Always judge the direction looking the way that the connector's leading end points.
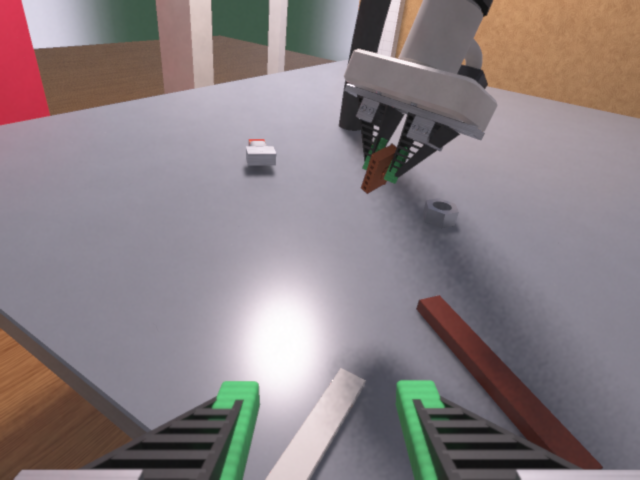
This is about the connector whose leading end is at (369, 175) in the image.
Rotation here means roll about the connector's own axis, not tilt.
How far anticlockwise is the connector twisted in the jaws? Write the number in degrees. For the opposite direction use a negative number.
19
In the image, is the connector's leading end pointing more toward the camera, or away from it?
Toward
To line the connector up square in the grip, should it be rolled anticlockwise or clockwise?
Clockwise
